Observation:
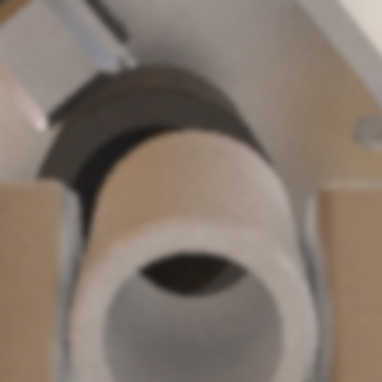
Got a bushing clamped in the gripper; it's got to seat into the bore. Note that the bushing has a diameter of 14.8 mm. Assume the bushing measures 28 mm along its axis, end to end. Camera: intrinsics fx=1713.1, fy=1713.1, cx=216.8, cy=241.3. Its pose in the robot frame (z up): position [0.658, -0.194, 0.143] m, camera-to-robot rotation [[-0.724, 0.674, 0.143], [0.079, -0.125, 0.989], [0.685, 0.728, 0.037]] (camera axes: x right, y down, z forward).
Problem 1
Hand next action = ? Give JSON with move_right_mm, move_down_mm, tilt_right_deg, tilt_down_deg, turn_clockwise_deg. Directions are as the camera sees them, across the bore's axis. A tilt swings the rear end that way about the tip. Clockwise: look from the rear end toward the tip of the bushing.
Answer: {"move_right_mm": -2.6, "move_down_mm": 2.8, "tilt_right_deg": 2, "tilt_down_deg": -5, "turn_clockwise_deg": 0}

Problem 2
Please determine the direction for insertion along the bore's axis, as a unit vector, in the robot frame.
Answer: [0.06, 0.99, -0.11]

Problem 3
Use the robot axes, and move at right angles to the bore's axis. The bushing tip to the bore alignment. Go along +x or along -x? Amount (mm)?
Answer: +x, 3.8 mm

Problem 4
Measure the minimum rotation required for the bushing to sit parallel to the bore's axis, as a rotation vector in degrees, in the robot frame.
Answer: [2, -1, -4]

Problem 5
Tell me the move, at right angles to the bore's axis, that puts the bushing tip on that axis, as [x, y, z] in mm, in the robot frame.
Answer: [3.8, -0.2, 0.3]
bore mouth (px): (156, 214)
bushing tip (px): (193, 228)
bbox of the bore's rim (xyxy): [67, 125, 245, 301]
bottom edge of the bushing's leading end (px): (193, 322)
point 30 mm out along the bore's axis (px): (159, 272)
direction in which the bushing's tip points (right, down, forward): [-0.01, -0.24, 0.97]
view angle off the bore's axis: 8°
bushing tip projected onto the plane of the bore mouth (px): (185, 183)
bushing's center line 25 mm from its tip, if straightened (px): (204, 291)
